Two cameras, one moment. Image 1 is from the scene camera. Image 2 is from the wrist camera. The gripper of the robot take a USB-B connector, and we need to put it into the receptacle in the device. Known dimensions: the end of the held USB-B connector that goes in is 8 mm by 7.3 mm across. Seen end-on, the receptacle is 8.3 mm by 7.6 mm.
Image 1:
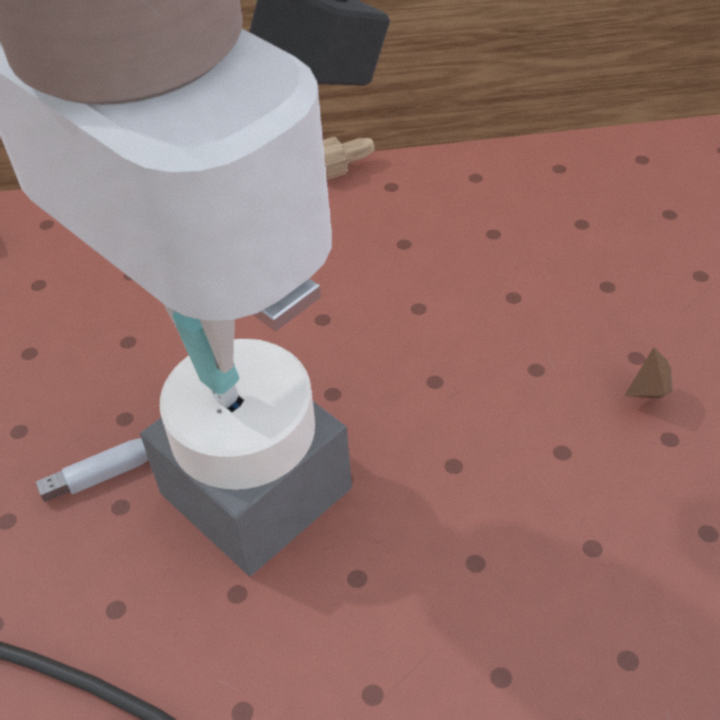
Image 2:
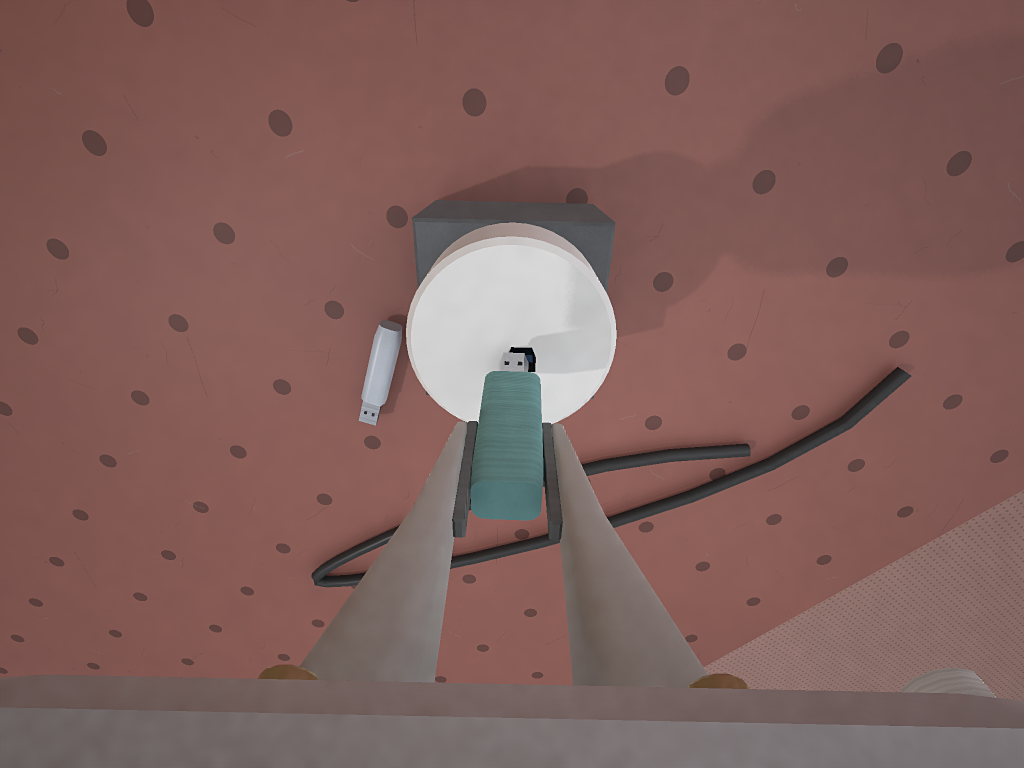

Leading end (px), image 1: [227, 397]
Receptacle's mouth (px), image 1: [232, 401]
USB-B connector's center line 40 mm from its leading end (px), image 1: [200, 332]
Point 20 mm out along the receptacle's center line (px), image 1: [225, 367]
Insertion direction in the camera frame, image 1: [0.04, 0.66, 0.75]
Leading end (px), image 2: [513, 363]
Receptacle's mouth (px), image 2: [521, 359]
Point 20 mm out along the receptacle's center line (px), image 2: [522, 395]
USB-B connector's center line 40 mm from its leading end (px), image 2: [508, 466]
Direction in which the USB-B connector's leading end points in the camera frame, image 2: [0.03, -0.57, 0.82]
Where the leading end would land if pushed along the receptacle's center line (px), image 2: [513, 361]
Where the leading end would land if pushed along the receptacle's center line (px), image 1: [227, 399]
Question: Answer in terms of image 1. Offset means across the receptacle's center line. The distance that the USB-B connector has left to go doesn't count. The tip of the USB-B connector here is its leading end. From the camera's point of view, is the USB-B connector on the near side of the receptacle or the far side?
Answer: The far side.
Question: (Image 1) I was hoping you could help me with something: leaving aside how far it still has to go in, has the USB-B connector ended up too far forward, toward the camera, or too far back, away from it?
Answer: back
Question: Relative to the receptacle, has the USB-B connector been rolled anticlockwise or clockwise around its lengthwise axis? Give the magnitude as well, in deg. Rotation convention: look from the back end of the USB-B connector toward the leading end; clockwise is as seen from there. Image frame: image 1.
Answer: 0°
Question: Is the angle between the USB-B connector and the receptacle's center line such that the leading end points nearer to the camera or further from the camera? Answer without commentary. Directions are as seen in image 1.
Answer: Further
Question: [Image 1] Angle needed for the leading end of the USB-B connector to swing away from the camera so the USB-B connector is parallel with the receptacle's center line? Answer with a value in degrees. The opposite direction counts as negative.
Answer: -2
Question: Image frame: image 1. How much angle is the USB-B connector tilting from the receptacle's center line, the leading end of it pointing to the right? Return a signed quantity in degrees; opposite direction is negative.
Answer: +6
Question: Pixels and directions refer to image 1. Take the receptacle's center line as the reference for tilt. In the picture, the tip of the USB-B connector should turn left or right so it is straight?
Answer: left
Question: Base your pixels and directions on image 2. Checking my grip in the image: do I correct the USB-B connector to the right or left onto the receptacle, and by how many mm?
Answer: Right, 2.1 mm
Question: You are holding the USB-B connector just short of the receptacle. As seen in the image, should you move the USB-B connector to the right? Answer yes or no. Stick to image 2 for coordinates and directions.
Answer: Yes
